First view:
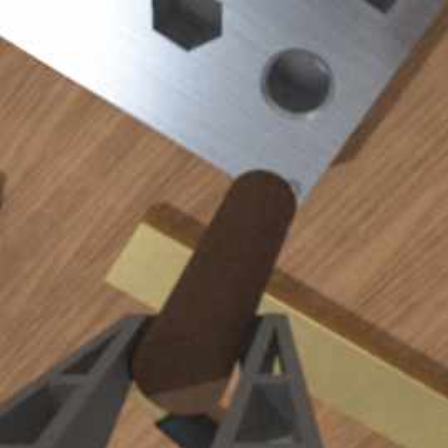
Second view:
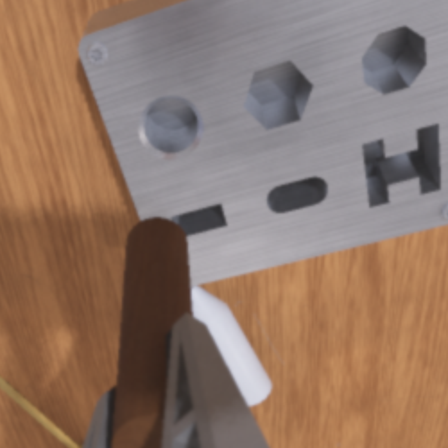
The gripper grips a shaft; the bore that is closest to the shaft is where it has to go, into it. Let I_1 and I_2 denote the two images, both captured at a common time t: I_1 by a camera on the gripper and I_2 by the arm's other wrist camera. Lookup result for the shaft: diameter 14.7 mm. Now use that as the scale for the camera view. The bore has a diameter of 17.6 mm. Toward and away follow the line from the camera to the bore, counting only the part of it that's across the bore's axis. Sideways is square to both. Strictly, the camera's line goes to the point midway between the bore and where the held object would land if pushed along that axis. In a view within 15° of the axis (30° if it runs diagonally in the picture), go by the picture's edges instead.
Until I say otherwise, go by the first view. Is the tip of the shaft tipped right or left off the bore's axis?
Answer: Right

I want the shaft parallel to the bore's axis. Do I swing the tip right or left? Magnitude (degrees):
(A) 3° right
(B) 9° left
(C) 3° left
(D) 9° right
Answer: C

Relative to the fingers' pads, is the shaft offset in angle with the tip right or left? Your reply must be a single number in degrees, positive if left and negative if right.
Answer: -3

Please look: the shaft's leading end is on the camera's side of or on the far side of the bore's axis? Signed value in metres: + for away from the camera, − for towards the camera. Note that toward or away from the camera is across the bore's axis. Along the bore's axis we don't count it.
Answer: 0.0020
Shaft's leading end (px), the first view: (262, 201)
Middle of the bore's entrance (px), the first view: (297, 85)
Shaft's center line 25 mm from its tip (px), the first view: (237, 254)
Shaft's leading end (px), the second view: (156, 245)
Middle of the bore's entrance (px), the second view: (170, 128)
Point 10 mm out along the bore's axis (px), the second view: (170, 141)
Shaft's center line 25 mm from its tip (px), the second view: (157, 304)
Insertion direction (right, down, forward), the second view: [0.04, -0.67, 0.74]
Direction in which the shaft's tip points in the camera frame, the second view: [0.00, -0.64, 0.77]
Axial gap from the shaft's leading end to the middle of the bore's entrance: 0.0734 m
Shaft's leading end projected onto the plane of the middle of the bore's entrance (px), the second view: (165, 124)
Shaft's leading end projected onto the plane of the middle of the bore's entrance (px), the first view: (297, 92)
